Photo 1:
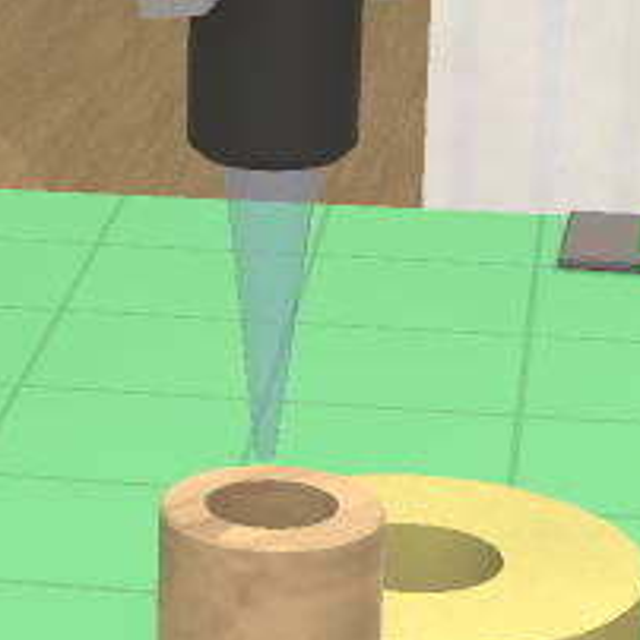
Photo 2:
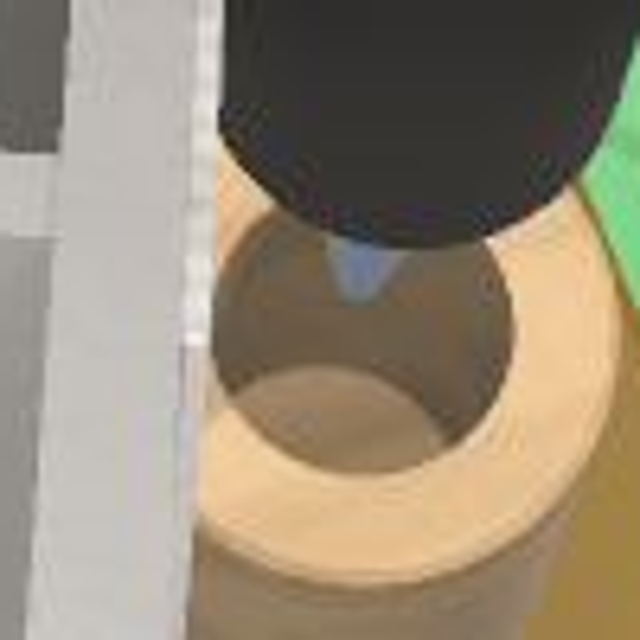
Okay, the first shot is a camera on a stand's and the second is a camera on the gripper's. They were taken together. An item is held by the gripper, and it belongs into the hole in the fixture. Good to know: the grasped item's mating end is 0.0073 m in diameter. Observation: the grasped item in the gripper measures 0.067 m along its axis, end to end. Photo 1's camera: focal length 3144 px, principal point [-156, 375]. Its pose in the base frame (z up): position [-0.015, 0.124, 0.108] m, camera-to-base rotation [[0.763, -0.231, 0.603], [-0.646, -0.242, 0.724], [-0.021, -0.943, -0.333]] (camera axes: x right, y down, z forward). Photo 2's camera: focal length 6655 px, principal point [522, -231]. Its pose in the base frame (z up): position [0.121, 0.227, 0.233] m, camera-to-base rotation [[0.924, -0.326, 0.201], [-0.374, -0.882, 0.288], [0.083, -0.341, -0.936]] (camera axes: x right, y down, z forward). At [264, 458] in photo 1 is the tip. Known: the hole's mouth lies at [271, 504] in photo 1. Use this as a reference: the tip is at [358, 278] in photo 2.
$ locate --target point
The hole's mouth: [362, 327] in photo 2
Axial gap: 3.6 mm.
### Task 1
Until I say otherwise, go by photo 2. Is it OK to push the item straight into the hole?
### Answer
Yes. It's lined up and straight, so guide it straight in.
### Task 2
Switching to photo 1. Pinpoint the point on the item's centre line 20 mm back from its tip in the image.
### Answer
[270, 210]
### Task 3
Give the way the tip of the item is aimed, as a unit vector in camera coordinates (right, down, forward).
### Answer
[0.02, 0.94, 0.33]
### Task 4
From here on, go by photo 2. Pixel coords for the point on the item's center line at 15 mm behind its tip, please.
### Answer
[387, 146]
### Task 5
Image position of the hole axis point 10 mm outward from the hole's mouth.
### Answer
[381, 245]
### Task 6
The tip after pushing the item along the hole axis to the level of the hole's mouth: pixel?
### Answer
[351, 307]
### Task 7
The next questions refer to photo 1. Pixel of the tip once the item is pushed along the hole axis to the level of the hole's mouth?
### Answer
[263, 501]
